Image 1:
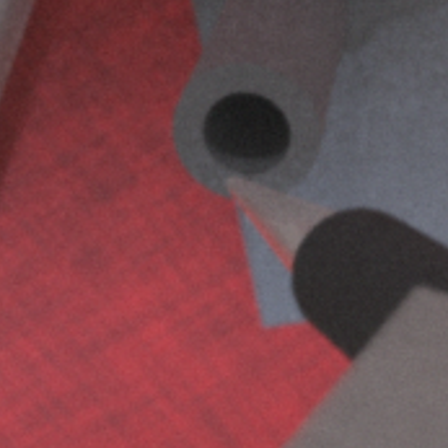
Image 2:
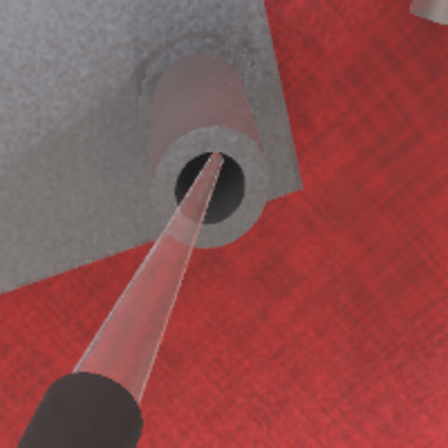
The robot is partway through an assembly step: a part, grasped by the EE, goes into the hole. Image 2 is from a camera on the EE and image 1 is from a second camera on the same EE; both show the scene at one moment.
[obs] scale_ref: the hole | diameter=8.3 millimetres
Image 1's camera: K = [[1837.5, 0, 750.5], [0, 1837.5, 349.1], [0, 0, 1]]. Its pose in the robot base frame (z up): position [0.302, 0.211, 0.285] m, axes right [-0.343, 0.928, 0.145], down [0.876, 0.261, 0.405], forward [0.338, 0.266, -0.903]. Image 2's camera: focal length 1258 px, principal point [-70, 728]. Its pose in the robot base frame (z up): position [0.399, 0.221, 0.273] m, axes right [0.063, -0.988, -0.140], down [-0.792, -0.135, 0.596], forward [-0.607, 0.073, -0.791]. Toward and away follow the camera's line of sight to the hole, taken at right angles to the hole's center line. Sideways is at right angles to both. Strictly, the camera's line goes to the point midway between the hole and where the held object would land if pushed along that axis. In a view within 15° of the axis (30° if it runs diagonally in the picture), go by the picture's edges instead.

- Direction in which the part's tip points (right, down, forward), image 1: [-0.43, -0.21, 0.88]

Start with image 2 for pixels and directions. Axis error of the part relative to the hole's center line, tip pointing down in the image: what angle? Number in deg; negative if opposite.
-14
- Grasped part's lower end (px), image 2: [216, 159]
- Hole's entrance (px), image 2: [210, 188]
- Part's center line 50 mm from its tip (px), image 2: [92, 414]
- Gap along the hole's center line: 3.5 mm
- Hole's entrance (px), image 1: [246, 133]
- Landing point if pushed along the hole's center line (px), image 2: [215, 152]
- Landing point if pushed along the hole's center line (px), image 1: [237, 172]
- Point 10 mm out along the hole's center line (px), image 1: [235, 166]
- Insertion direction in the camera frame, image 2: [0.14, -0.60, 0.79]
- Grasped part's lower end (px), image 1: [234, 184]
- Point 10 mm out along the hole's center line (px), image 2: [213, 211]
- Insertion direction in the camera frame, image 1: [-0.14, -0.41, 0.90]
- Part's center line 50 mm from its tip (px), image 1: [358, 274]

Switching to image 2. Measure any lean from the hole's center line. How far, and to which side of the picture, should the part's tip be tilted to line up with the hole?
13° to the left

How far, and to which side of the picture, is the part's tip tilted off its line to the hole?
13° to the right

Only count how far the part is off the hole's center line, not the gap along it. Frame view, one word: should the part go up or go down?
down

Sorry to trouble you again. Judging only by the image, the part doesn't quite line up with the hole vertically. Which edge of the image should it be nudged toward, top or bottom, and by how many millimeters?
Bottom, 4.1 mm

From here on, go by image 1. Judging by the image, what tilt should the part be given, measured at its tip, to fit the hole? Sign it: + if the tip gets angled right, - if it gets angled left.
12°

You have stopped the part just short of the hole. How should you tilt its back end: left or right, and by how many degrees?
Left, 12°
